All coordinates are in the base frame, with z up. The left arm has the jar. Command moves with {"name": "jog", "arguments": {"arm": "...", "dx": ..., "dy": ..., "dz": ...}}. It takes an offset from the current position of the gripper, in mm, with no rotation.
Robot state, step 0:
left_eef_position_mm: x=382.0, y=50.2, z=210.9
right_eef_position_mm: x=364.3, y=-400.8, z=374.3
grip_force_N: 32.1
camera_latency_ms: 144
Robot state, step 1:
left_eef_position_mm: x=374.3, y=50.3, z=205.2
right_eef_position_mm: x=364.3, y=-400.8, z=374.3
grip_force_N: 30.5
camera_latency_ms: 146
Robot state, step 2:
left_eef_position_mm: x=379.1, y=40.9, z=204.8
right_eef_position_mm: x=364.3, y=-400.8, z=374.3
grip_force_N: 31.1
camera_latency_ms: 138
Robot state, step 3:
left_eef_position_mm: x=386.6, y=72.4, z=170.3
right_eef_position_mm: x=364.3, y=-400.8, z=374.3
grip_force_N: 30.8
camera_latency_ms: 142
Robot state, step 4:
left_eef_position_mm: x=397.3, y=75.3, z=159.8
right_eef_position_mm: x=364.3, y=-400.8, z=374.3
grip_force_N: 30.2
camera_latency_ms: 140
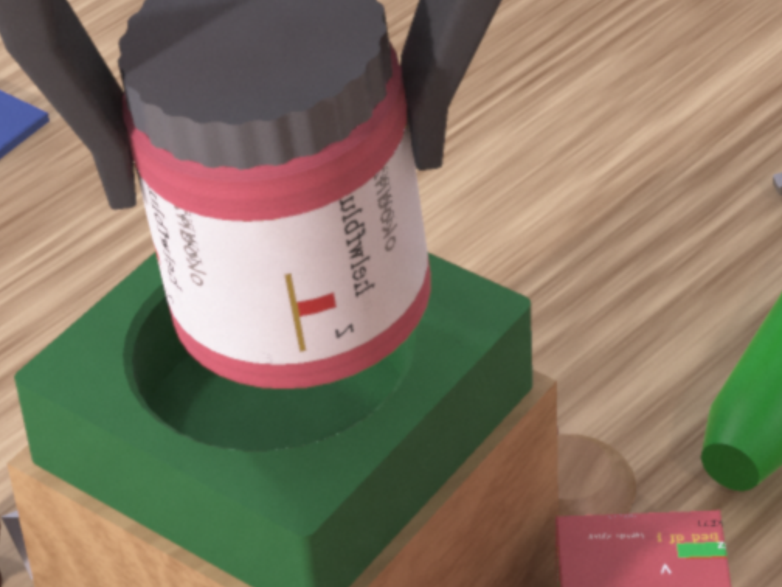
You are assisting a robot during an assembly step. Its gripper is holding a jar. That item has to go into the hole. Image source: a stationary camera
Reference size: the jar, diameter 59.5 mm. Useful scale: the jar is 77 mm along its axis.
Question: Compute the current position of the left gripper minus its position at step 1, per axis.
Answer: x=23.0, y=25.0, z=-45.4

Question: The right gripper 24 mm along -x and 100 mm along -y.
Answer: {"name": "jog", "arguments": {"arm": "right", "dx": -24.0, "dy": -100.0, "dz": 0.0}}

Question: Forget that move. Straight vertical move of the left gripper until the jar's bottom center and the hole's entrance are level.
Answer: {"name": "jog", "arguments": {"arm": "left", "dx": 0.0, "dy": 0.0, "dz": -29.0}}

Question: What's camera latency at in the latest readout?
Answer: 140 ms
